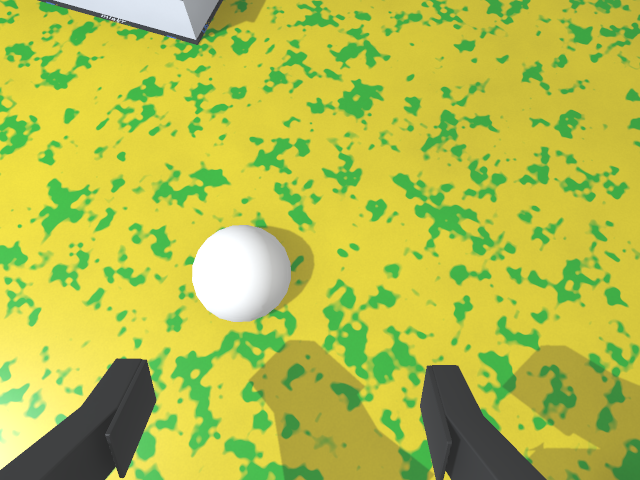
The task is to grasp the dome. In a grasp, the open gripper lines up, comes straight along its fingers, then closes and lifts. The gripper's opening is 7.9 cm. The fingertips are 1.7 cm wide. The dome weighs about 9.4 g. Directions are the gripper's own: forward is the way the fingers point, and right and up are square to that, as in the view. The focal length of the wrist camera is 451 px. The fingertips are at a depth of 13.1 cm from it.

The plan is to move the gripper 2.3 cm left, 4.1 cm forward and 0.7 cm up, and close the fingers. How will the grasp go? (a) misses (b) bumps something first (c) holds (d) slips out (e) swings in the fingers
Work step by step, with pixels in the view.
Open fingertips: (123, 278) and (340, 282)
Their height above the table: 1.6 cm
Way in: clear.
The fingers overlap it by 0.4 cm from their tips.
They meet a corner or a slope.
That's too steep for friction to hold.
Answer: d
